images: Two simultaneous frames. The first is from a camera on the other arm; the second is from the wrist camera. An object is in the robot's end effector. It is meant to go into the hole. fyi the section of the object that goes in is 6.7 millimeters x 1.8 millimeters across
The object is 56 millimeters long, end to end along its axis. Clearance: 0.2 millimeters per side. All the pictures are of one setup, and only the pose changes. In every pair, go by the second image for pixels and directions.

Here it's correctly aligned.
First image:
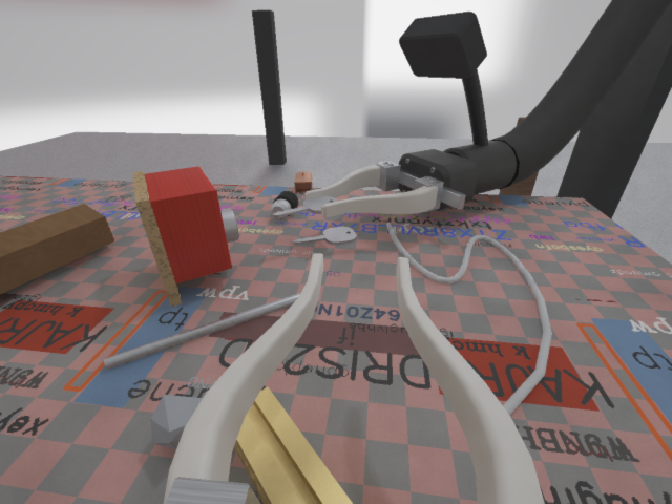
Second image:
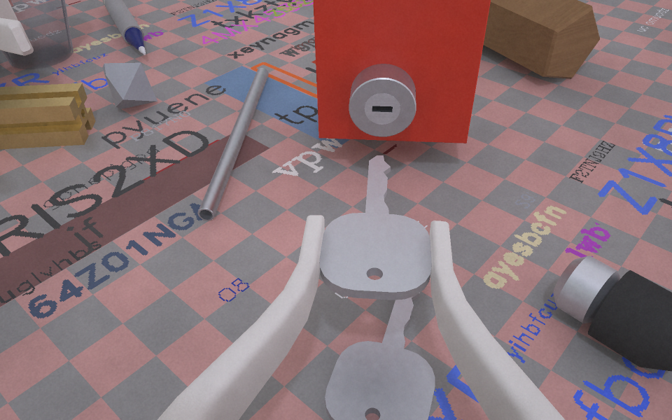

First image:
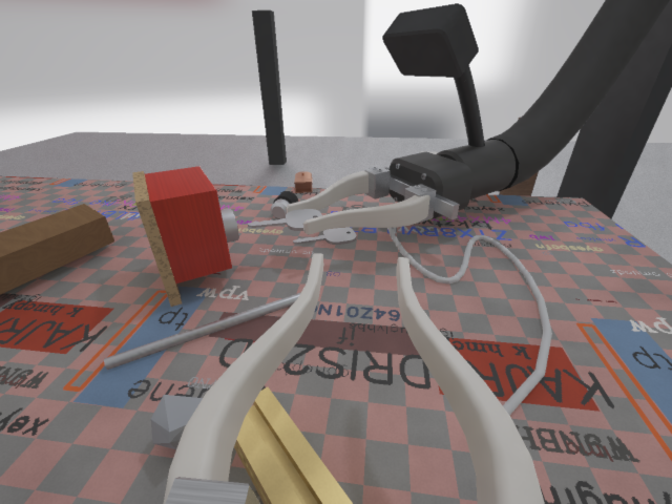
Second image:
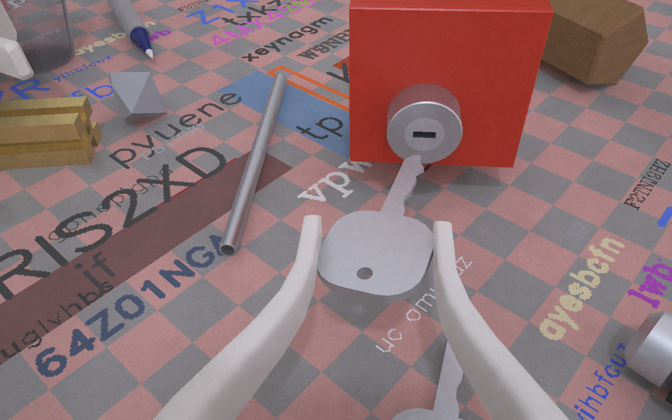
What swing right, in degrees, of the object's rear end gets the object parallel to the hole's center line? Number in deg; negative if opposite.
16

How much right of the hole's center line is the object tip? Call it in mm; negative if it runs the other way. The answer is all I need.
-2.3

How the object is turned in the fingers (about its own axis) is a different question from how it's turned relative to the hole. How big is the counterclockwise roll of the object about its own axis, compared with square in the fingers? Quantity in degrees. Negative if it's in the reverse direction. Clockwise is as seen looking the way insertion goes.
5

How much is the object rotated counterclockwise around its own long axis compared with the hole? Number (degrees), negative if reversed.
5
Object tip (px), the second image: [417, 157]
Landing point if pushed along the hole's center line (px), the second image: [417, 139]
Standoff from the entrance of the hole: 9.2 mm

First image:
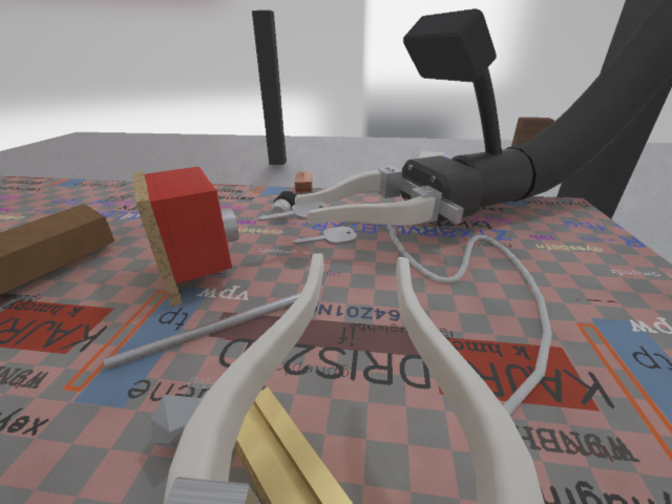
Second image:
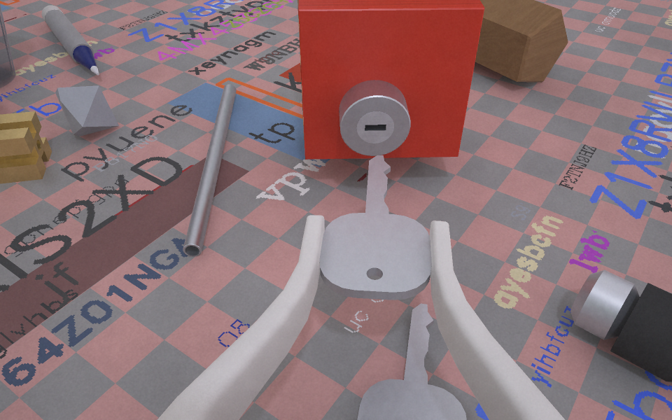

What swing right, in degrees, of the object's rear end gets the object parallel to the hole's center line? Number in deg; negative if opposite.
7

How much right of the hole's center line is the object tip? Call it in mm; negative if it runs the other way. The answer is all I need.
0.0

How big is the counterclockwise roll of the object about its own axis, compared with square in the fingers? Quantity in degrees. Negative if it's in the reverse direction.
0

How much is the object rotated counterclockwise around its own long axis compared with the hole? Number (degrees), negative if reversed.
1
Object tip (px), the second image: [380, 157]
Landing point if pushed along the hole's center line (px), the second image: [375, 127]
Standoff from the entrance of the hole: 17.6 mm

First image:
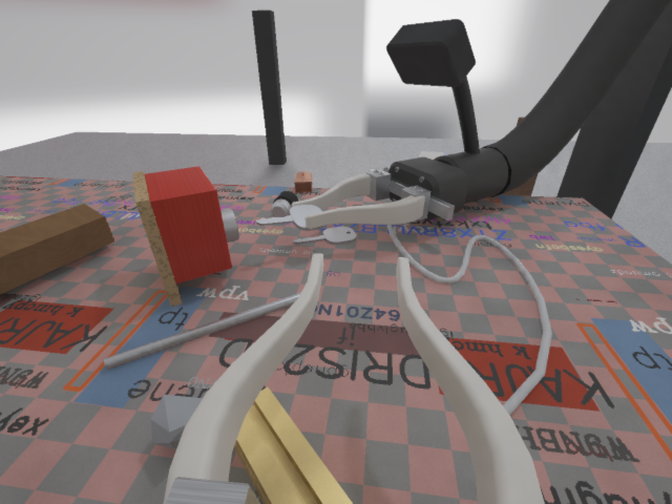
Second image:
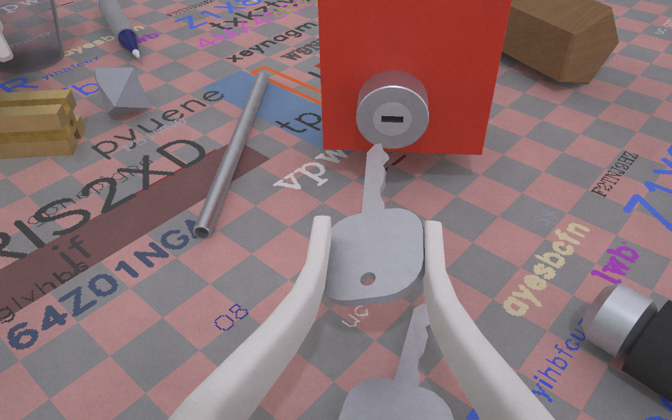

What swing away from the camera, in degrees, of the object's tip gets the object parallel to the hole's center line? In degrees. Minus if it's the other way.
8

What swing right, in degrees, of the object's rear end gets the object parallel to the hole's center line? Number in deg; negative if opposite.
1

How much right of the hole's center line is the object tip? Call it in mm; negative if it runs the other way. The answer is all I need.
-4.0

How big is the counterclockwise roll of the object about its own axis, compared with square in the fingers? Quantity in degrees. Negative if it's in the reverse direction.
19

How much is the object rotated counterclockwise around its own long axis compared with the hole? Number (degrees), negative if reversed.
19
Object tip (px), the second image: [378, 145]
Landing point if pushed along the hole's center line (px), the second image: [380, 120]
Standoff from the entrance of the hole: 15.2 mm
